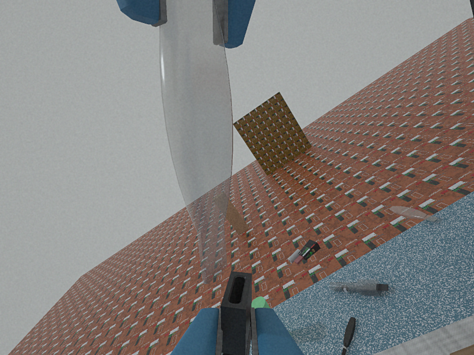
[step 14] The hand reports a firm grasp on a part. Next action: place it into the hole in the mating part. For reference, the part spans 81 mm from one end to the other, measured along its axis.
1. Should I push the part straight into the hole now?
No. Tilt the part's tail end 3 degrees right, pivoting on its tip. Turn it 24 degrees counterclockwise, as seen from its tail end. Move the part 7 mm right. Then slide it straight in.
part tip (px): (215, 274)
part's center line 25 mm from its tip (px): (208, 198)
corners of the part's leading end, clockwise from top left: (202, 282), (222, 264), (227, 266), (207, 284)
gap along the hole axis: 6 mm
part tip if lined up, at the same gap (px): (237, 273)
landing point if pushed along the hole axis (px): (216, 289)
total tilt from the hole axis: 3 degrees
